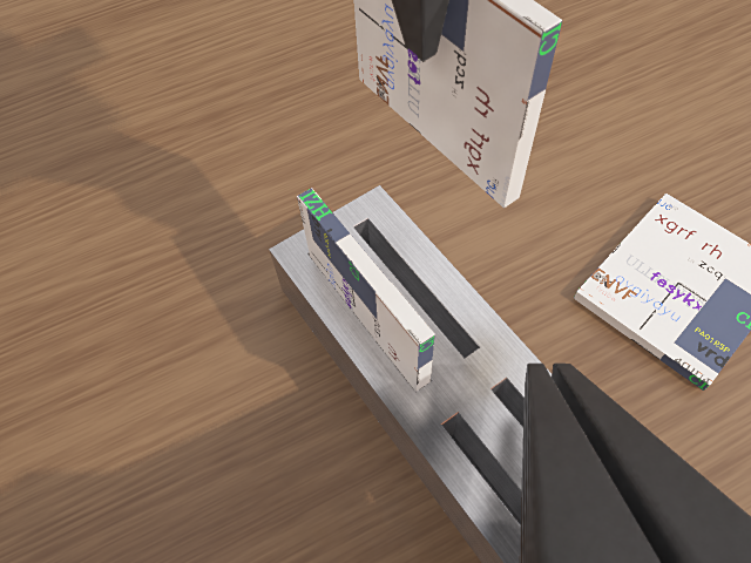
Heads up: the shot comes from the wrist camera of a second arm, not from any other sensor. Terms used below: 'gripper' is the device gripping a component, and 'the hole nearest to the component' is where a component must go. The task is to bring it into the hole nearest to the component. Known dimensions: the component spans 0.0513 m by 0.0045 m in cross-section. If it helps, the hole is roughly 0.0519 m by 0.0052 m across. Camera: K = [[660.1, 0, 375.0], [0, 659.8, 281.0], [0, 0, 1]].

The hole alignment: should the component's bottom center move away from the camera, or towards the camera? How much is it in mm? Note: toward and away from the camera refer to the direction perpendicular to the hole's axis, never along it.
towards, 14.1 mm
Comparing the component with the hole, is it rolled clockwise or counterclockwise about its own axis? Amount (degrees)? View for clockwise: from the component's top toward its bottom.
counterclockwise, 3°
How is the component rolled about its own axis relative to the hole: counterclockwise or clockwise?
counterclockwise
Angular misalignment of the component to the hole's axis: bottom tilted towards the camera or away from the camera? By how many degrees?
towards, 1°
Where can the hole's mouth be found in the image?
[412, 283]
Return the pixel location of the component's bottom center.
[434, 135]
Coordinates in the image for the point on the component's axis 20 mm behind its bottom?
[438, 66]
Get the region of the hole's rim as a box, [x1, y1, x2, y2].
[353, 218, 479, 357]
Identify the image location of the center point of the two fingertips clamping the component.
[437, 43]
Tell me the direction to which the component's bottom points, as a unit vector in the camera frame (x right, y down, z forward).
[0.03, 0.51, 0.86]
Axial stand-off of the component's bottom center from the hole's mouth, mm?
44.7 mm
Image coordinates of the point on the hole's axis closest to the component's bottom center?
[416, 182]
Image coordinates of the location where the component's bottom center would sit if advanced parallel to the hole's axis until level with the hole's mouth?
[427, 242]
